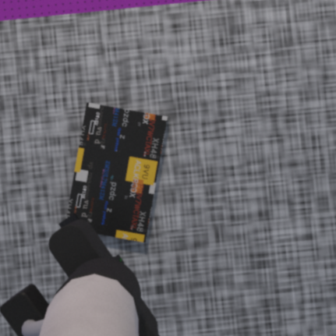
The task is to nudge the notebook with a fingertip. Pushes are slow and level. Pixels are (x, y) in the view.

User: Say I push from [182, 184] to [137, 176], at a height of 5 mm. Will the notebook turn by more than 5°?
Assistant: No.
